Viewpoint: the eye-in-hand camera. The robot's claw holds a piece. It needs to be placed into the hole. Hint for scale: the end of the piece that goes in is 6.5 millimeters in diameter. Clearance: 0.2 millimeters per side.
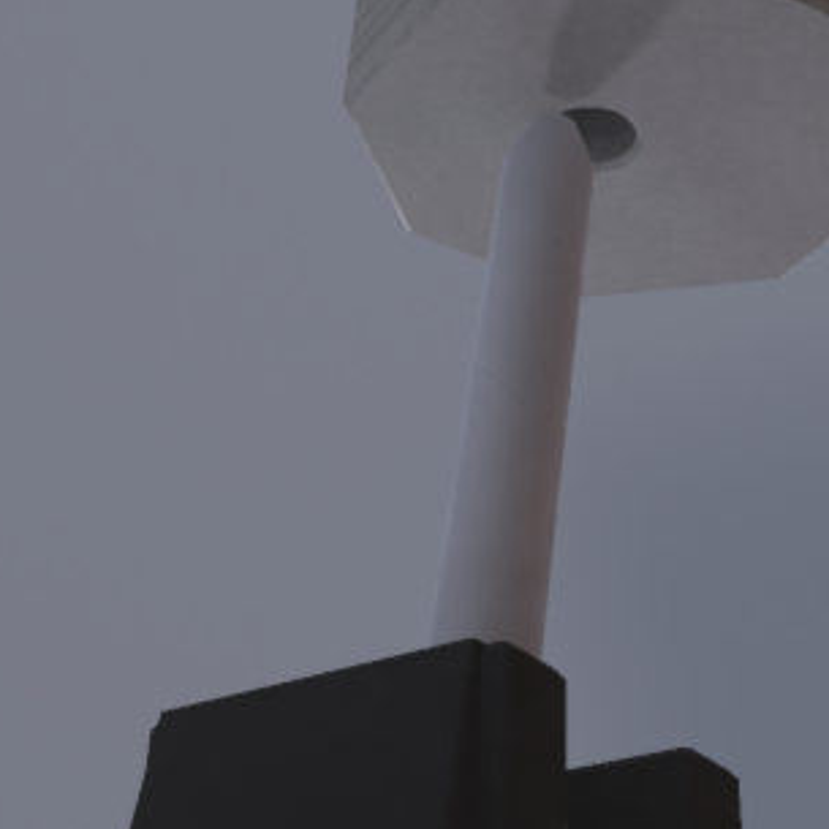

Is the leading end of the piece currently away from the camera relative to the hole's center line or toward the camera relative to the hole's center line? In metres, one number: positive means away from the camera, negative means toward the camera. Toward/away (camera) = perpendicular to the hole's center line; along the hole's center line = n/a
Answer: -0.003

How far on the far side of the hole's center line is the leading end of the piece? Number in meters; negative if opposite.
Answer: -0.003

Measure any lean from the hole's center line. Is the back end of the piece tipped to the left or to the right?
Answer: left

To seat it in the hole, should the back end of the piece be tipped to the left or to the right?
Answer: right

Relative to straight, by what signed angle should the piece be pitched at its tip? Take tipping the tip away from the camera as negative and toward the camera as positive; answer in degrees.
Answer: +6°

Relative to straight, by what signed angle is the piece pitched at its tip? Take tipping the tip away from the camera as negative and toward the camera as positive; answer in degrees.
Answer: -6°
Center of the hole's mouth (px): [590, 140]
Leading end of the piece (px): [553, 129]
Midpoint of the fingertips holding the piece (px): [448, 747]
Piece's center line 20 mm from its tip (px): [524, 352]
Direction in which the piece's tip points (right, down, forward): [0.14, -0.65, 0.74]
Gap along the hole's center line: 0.002 m
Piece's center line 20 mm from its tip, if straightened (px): [544, 370]
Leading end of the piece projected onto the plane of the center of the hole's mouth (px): [554, 110]
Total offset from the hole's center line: 0.004 m
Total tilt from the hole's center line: 7°
